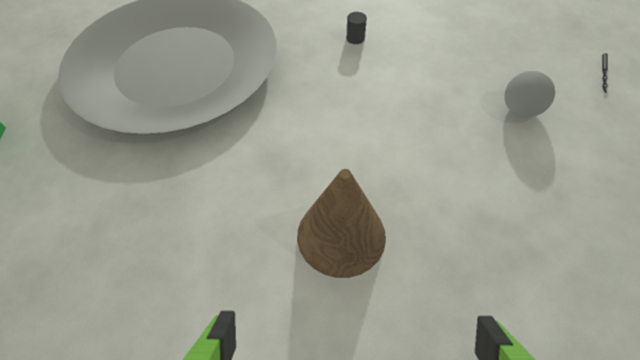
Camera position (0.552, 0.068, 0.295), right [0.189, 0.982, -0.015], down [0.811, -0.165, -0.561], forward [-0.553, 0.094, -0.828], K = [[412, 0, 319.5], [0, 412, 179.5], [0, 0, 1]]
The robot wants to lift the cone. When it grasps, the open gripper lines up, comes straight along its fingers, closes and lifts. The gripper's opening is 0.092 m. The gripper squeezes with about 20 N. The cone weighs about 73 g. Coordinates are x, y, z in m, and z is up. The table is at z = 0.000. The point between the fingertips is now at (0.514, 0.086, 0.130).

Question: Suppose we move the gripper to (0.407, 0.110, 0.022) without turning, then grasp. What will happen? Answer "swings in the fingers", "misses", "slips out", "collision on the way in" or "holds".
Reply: holds
